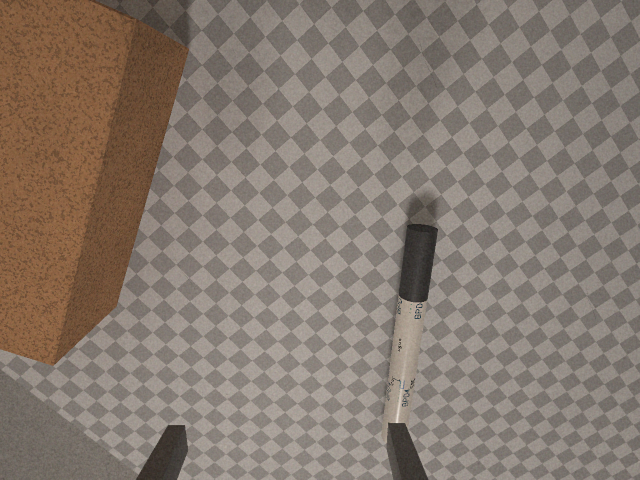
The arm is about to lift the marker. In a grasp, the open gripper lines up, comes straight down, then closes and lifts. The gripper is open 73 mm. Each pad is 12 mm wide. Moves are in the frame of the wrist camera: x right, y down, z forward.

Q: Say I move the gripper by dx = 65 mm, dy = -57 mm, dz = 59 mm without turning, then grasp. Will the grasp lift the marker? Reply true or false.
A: false

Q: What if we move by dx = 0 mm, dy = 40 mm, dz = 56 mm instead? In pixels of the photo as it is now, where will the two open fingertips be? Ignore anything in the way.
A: (225, 458) and (367, 456)

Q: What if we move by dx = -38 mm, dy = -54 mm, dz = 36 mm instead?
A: (132, 278) and (291, 277)
